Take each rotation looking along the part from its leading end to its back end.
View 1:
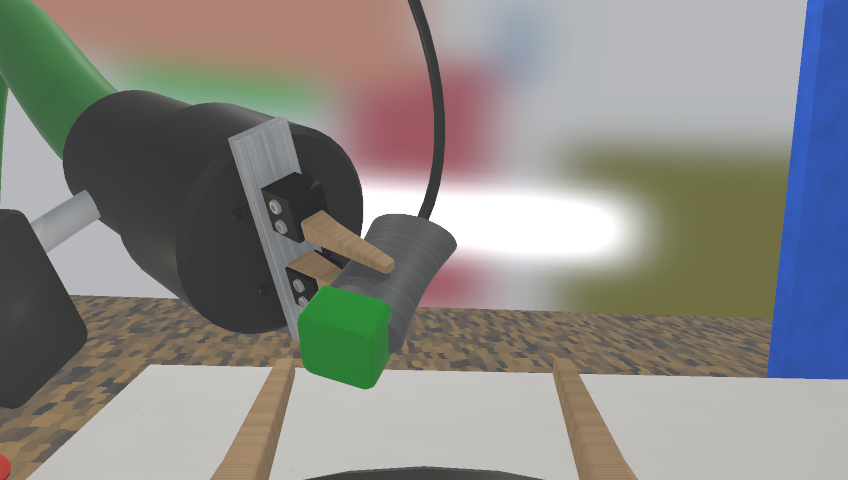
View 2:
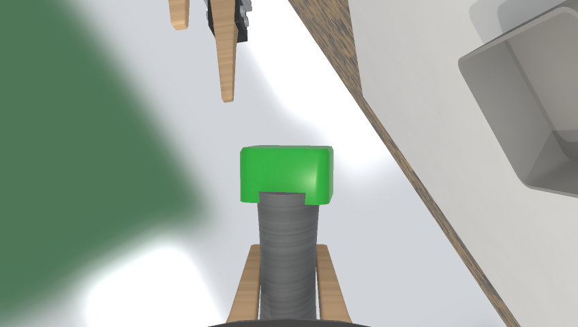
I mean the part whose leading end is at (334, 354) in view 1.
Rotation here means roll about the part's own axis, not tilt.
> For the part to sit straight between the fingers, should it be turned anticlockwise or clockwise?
Anticlockwise

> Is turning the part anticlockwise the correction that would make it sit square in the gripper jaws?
Yes
